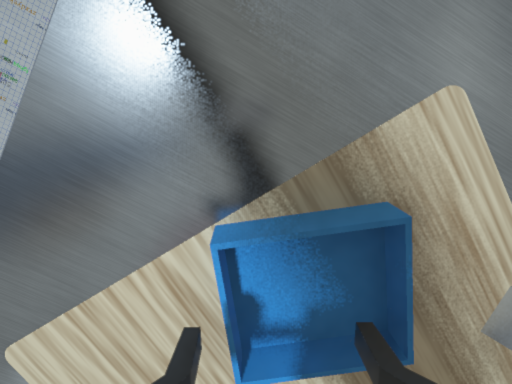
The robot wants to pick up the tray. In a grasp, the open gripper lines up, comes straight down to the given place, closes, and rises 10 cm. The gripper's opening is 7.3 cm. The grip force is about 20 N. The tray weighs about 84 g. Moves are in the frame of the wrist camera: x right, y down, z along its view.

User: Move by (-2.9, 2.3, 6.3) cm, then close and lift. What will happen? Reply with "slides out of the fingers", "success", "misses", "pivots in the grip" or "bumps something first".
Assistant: success
